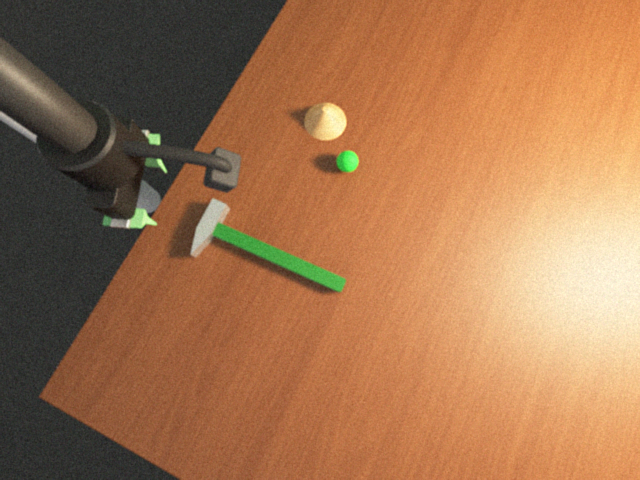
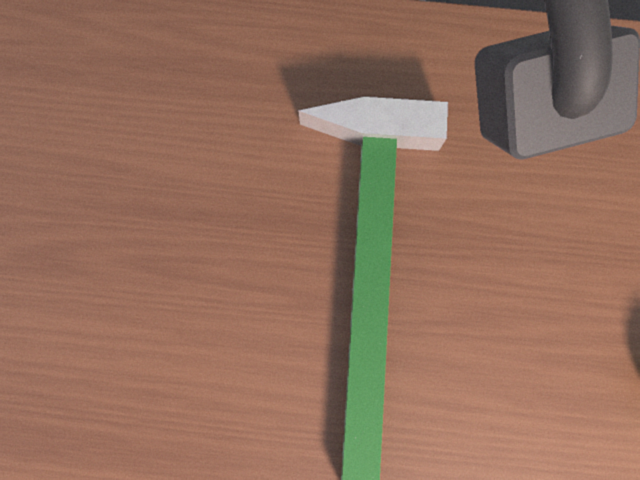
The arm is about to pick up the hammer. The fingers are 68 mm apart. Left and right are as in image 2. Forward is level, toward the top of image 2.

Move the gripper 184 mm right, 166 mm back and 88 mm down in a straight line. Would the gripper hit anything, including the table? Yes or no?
Yes
